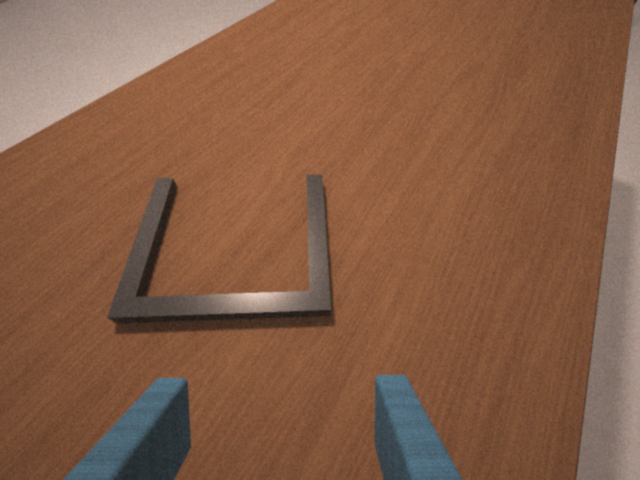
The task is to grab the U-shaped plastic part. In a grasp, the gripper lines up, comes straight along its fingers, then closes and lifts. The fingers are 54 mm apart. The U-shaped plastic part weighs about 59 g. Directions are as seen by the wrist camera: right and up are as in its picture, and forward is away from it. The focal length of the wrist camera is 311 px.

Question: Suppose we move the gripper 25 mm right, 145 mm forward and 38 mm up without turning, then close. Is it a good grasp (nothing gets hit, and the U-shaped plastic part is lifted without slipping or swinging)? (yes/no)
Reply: yes

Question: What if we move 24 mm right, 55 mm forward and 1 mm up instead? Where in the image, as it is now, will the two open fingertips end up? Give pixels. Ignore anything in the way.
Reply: (290, 346) and (405, 345)

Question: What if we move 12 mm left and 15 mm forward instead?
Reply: (172, 389) and (331, 387)

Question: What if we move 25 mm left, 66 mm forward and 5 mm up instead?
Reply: (194, 331) and (302, 329)
